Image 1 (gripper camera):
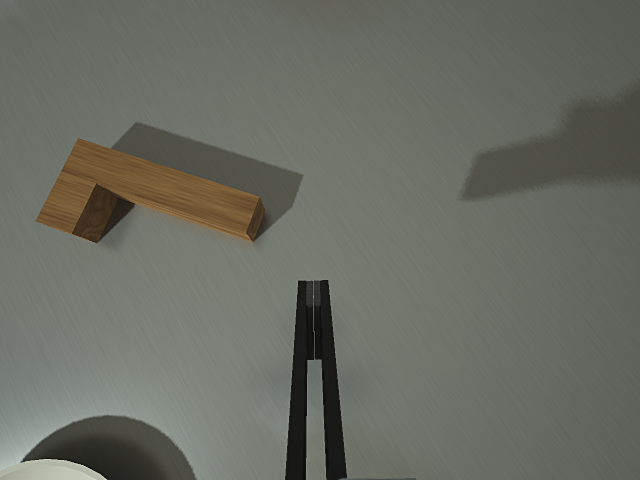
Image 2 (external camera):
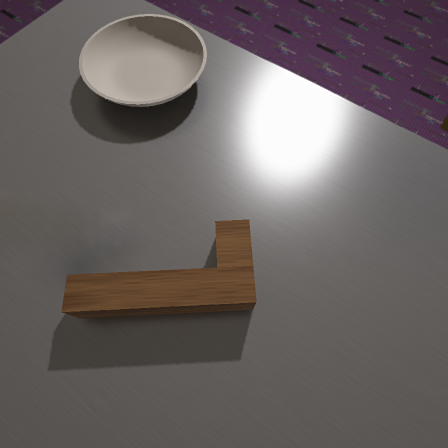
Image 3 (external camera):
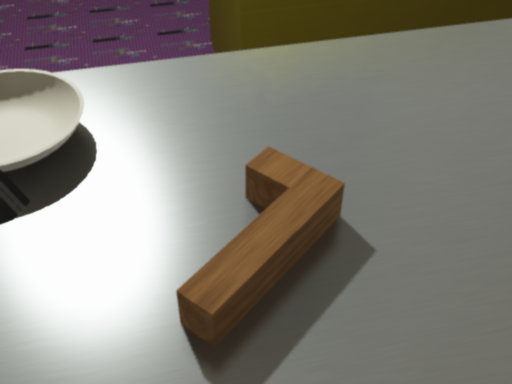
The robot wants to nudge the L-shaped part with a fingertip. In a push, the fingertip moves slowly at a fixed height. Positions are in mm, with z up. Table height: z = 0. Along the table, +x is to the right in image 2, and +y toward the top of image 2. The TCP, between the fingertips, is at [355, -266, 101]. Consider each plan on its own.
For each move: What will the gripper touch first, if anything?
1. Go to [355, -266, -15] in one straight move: The table
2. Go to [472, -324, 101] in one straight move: Nothing
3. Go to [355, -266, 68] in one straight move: Nothing
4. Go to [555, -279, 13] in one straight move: The L-shaped part
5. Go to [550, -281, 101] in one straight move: Nothing
